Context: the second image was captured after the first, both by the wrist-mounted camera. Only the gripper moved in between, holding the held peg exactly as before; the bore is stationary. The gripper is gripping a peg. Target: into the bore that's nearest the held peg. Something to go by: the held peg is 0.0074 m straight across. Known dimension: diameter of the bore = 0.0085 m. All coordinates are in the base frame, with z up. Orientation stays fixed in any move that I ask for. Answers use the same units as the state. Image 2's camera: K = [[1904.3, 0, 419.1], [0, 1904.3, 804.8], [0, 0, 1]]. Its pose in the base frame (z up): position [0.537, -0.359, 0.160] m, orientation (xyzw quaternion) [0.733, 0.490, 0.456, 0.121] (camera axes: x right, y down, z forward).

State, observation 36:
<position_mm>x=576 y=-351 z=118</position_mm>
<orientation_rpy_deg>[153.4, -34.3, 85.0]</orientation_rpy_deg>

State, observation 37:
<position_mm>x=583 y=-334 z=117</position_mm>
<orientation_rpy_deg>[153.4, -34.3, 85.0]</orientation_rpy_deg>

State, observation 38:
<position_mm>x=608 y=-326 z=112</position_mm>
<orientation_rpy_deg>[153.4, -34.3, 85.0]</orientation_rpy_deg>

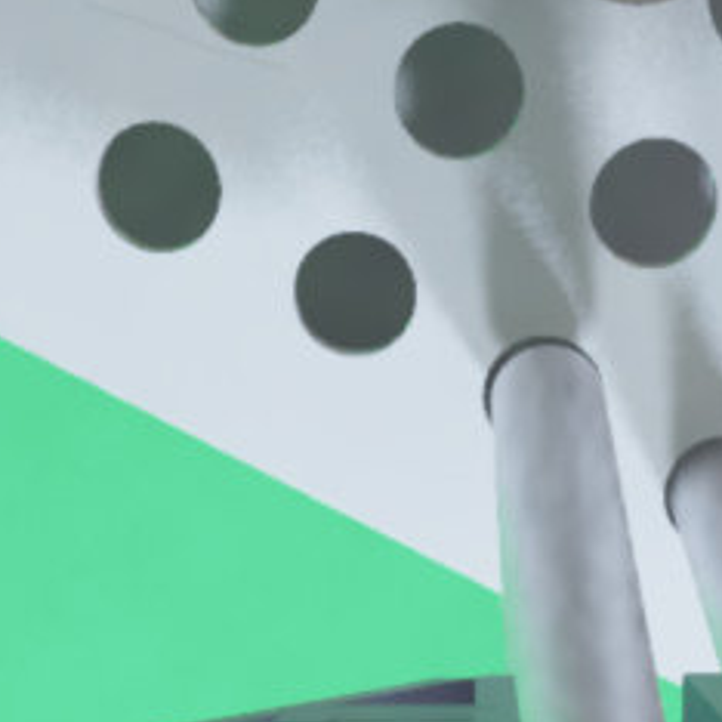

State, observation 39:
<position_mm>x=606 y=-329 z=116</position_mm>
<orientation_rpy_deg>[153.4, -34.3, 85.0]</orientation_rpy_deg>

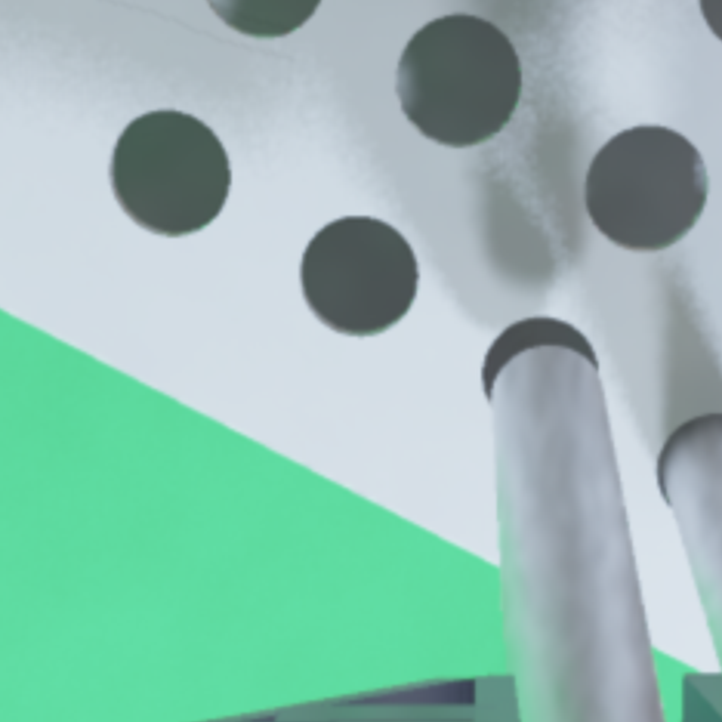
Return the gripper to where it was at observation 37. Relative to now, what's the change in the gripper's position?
x=-23 y=-5 z=1

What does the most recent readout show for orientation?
[153.4, -34.3, 85.0]
